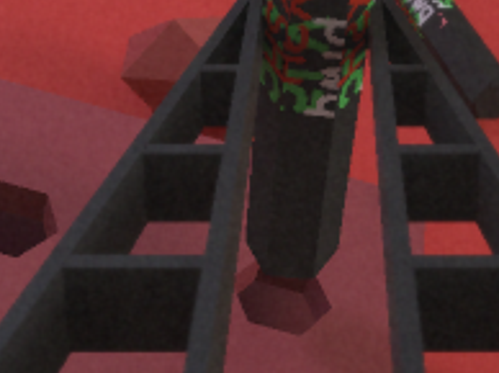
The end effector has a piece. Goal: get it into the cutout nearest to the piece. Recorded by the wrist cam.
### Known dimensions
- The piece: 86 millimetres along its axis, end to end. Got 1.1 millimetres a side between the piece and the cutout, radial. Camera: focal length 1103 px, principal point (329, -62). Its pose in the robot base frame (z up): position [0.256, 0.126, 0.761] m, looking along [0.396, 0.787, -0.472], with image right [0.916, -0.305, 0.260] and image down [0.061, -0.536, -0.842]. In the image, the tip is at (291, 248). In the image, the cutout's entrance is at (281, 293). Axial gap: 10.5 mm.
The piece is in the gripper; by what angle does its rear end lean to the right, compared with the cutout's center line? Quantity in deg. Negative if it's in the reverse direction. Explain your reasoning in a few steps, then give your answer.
Tip at (291, 248)
50 mm back along its center line: (317, 16)
If it were straight, that would be at (372, 10)
The difference has a component of 50.1 px to the left
At about 6.78 px/mm, that's 50.1 / 6.78 = 7.4 mm
Its rear end leans asin(7.4 / 50) = 9° that way, so its tip points to the right
Final answer: -9
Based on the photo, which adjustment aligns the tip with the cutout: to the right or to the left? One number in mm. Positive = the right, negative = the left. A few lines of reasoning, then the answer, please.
Tip at (291, 248), cutout at (281, 293)
Gap along the axis ≈ 10.5 mm
Pushed straight in, it lands at (276, 290)
Its miss has a component of 5.4 px to the left
Scale that way ≈ 5.73 px/mm
Offset = 5.4 / 5.73 = 0.9 mm
Final answer: +0.9
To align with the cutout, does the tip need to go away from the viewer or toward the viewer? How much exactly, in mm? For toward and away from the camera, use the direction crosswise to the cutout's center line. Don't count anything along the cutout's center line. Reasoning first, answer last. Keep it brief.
Tip at (291, 248), cutout at (281, 293)
Gap along the axis ≈ 10.5 mm
Pushed straight in, it lands at (276, 290)
Its miss has a component of 1.2 px away from the viewer
Scale that way ≈ 4.3 px/mm
Offset = 1.2 / 4.3 = 0.3 mm
Final answer: 0.3 mm toward
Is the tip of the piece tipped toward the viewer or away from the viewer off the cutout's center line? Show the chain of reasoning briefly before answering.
Tip at (291, 248)
50 mm back along its center line: (317, 16)
If it were straight, that would be at (372, 10)
The difference has a component of 19.2 px toward the viewer
At about 3.57 px/mm, that's 19.2 / 3.57 = 5.4 mm
Its rear end leans asin(5.4 / 50) = 6° that way, so its tip points away from the viewer
Final answer: away
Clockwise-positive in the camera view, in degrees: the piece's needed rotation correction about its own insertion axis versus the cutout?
5°
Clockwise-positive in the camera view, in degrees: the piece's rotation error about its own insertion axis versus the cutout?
-5°
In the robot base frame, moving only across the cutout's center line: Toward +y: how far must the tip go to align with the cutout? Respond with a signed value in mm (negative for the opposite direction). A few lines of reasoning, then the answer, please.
Move to the right ≈ 0.9 mm, along [0.86, -0.51, 0.00]
Move away from the viewer ≈ -0.3 mm, along [0.51, 0.86, 0.00]
y: 0.9 × -0.51 + -0.3 × 0.86 = -0.7 mm
Final answer: -0.7
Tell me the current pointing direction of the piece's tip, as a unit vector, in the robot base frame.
[0.18, 0.02, -0.98]
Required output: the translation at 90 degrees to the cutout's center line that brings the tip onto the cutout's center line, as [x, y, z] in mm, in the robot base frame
[0.7, -0.7, 0.0]
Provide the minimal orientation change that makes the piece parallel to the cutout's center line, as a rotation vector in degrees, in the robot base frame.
[-1, 10, 0]
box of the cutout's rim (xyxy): [232, 255, 329, 334]
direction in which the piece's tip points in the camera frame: [-0.09, 0.83, 0.55]
